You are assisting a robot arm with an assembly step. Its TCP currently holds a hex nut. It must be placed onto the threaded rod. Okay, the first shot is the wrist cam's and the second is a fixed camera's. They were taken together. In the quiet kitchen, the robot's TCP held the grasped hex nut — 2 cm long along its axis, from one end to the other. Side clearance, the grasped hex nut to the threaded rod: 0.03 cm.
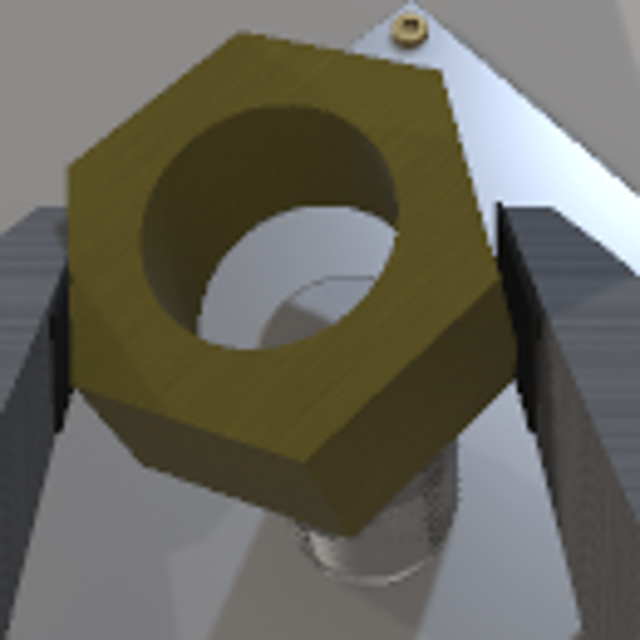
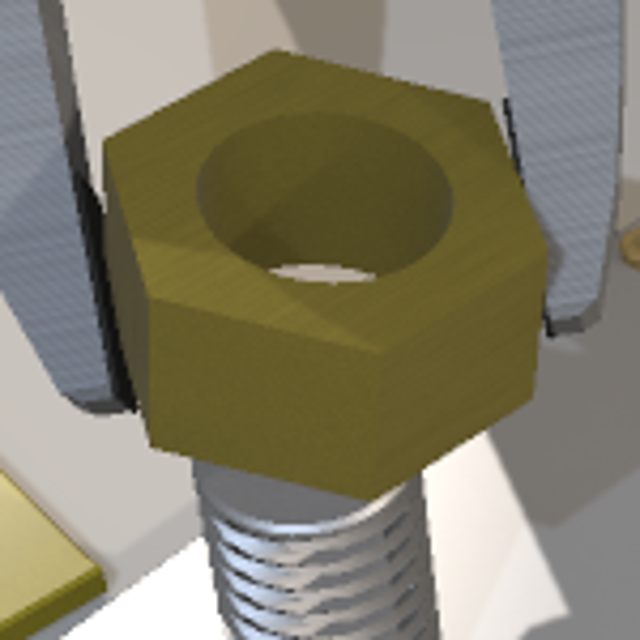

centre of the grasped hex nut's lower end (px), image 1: (313,313)
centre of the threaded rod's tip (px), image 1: (351,369)
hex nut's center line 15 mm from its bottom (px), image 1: (280,245)
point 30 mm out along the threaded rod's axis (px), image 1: (331,238)
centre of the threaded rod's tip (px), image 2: (304,448)
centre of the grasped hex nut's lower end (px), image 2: (319,348)
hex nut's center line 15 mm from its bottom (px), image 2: (324,237)
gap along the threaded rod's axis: 14.2 mm
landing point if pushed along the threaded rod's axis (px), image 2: (333,445)
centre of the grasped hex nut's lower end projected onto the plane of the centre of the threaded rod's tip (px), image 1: (324,370)
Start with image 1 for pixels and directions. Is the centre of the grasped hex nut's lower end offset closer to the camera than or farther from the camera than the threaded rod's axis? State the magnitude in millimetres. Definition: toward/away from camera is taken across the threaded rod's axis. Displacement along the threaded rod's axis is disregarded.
0.5 mm farther
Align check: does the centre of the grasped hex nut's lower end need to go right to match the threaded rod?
yes
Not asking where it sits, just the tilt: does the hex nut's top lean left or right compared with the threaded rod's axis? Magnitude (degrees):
7.3 degrees left
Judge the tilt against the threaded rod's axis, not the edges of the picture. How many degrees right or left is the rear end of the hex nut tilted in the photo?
7.3° left.
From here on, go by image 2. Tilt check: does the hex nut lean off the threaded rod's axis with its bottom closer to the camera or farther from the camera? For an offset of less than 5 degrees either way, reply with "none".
none
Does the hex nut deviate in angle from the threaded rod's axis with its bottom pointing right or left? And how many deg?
7.4 degrees left
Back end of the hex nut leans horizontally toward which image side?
Right
